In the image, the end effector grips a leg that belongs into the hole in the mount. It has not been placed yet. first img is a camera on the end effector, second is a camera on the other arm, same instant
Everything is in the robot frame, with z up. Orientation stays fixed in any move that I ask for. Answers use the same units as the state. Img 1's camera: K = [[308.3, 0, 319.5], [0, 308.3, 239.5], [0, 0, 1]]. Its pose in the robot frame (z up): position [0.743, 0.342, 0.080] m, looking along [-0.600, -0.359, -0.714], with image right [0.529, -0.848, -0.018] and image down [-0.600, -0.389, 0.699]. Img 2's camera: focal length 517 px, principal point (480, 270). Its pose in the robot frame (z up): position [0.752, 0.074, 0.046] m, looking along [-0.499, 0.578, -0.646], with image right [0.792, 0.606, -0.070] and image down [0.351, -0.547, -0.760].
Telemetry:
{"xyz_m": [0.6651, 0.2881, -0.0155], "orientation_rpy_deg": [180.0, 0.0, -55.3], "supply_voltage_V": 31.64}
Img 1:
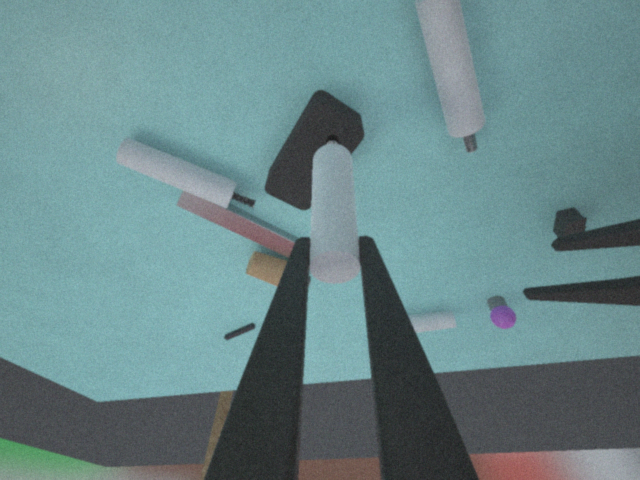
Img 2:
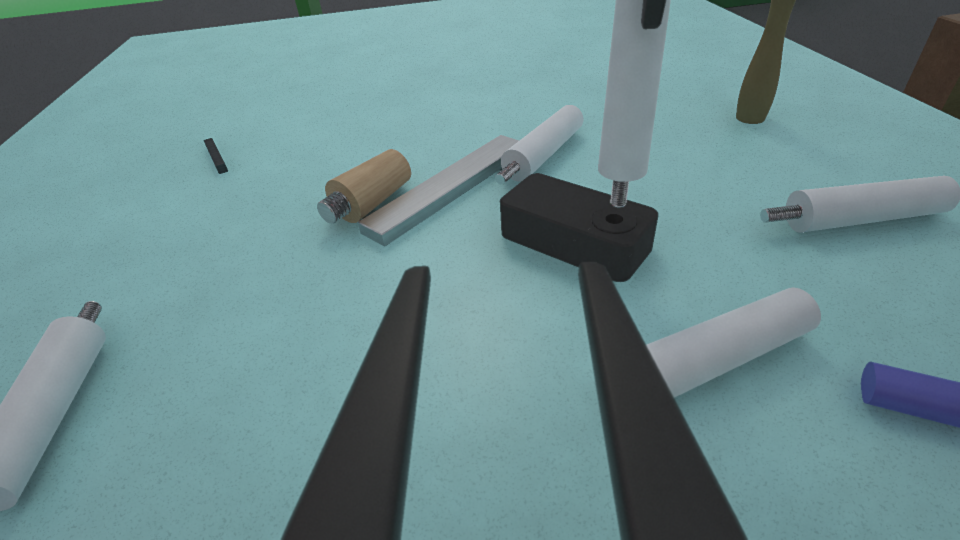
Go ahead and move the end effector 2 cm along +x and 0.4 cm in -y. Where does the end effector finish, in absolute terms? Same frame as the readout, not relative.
[0.6851, 0.2841, -0.0155]
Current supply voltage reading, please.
31.64 V
